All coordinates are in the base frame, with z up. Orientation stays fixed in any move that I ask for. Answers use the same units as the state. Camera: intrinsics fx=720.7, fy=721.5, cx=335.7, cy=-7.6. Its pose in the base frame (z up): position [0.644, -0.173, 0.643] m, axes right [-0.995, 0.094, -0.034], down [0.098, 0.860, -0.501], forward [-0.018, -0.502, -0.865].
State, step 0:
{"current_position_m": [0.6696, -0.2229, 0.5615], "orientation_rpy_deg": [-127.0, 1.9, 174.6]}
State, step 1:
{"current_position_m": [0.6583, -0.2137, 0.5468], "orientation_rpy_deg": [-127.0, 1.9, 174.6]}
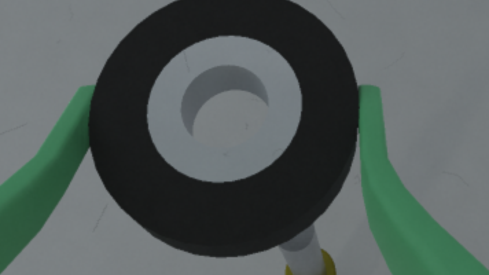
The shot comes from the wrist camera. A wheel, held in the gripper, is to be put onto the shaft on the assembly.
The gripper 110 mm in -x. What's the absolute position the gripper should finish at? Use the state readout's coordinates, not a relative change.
[0.5483, -0.2137, 0.5468]

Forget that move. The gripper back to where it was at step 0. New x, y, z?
[0.6696, -0.2229, 0.5615]

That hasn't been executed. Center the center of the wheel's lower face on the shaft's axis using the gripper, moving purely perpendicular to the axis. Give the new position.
[0.6553, -0.2133, 0.5468]
